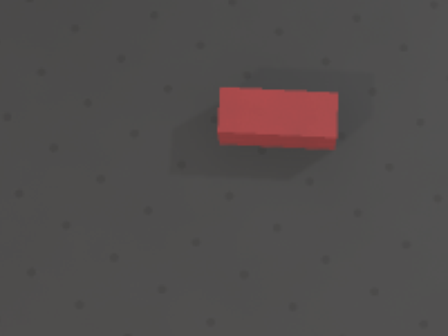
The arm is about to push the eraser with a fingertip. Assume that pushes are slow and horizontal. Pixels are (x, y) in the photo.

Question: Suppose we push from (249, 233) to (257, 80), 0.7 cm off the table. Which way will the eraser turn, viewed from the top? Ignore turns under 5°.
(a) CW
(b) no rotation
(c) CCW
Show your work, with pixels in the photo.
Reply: In the photo, it goes mostly up.
The center of mass is at (278, 118).
The push's line passes left of the center of mass.
Pushing up, left of the center of mass, turns it clockwise.
Answer: a
